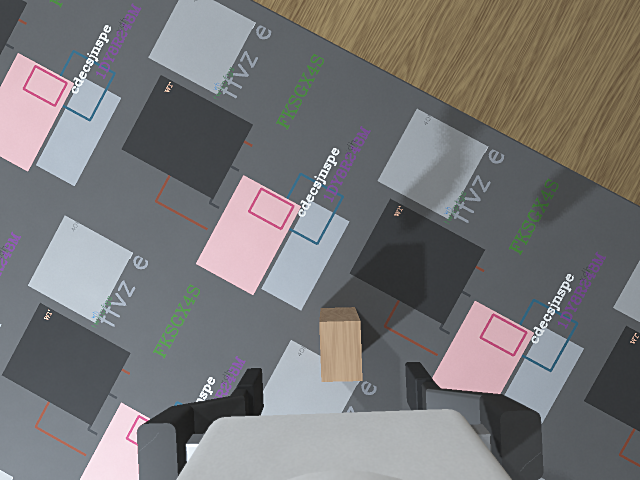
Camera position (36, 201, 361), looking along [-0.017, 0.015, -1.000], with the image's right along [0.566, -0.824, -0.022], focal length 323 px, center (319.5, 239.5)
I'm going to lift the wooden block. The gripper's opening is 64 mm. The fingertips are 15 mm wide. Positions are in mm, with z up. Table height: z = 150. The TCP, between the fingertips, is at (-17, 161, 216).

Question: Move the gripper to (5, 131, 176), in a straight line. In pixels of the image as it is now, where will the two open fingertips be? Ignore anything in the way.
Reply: (340, 354) and (453, 350)

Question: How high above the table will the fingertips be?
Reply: 26 mm

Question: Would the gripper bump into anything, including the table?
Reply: Yes
